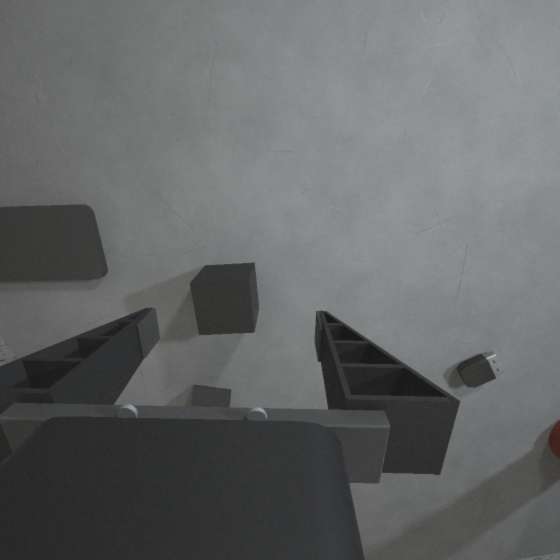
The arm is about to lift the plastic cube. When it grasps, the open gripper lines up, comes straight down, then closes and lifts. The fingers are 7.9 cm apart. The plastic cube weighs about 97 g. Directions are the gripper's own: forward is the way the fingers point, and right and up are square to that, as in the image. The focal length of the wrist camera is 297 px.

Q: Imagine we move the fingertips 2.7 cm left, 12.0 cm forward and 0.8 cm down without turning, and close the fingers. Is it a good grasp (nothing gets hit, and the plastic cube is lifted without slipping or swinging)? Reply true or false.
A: true

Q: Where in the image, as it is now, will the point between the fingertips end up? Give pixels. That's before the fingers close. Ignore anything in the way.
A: (227, 266)

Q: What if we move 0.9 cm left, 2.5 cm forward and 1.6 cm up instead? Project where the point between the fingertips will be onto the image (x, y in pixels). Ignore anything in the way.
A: (225, 277)

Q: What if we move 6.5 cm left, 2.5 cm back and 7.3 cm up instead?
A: (24, 166)

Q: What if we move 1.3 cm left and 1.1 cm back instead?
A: (205, 336)

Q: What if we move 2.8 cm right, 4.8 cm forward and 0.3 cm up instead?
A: (290, 286)

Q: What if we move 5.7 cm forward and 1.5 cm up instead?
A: (248, 263)

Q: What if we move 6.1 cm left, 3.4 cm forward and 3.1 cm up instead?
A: (138, 246)

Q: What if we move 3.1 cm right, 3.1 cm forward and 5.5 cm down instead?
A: (294, 376)

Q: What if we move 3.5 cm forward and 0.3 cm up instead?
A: (245, 292)
